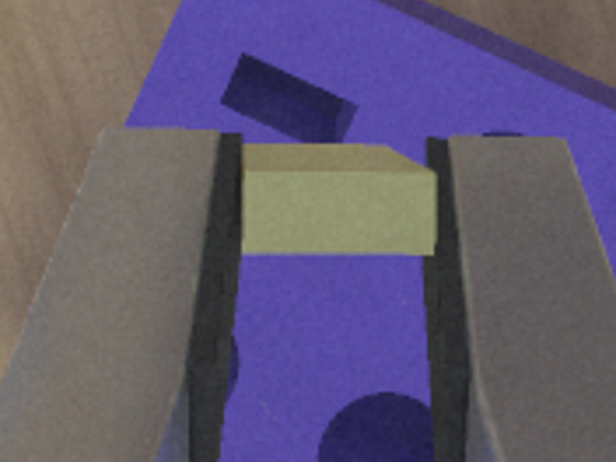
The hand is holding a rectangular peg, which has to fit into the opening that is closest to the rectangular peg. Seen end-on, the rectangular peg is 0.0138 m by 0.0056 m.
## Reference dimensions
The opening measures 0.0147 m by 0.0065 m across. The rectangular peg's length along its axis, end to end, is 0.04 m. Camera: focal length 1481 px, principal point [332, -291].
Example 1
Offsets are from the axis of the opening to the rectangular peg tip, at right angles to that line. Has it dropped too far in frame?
Yes
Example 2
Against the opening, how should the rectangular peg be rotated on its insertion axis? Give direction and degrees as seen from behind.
Clockwise 23°
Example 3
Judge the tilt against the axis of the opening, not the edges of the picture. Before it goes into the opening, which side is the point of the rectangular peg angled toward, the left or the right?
It's angled toward the left.
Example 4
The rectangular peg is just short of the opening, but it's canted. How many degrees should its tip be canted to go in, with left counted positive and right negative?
-4°
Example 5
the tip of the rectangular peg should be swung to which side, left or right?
right
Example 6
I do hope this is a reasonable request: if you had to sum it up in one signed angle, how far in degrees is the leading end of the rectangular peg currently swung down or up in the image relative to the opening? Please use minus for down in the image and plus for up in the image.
-10°
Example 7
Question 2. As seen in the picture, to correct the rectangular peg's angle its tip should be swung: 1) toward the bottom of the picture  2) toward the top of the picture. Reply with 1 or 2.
2
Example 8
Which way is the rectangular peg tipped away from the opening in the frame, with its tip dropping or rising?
dropping
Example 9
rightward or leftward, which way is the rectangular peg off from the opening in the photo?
rightward
